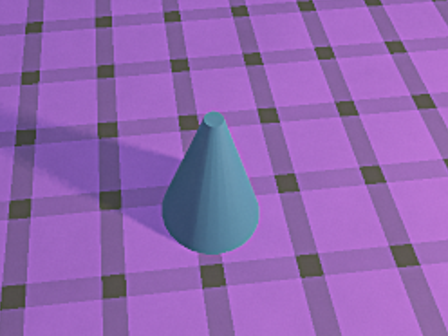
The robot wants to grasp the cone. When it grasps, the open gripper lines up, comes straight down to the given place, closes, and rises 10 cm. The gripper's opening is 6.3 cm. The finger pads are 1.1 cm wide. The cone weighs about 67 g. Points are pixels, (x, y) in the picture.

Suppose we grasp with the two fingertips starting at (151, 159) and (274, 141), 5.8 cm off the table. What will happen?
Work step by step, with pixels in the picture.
Way in: clear.
The fingers overlap it by 2.0 cm from their tips.
Width at the pads: 2.0 cm
Once gripped, the pads press on it about 15° from head-on.
Weight: about 67 g
Center of mass: (211, 184), 0.4 cm horizontally from the middle of where it's gripped
The pads can hold that.
Answer: It's held firmly, and lifts cleanly.
